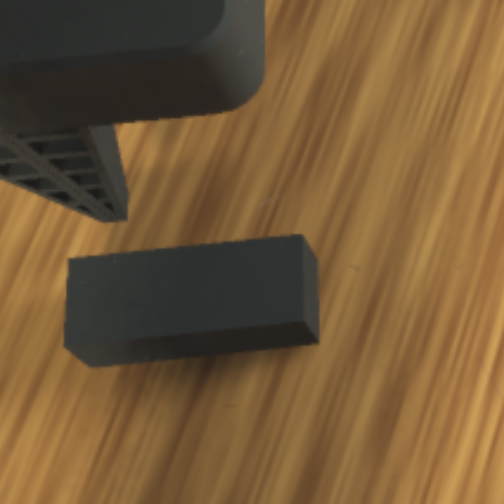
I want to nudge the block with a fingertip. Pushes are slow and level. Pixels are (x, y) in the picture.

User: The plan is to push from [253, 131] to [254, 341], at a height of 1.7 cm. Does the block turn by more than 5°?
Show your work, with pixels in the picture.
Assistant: In the picture, it goes mostly down.
The center of mass is at [195, 301]. Projected to the push's height, it's at [190, 295].
The push's line passes right of the center of mass.
Pushing down, right of the center of mass, turns it clockwise.
Answer: Yes
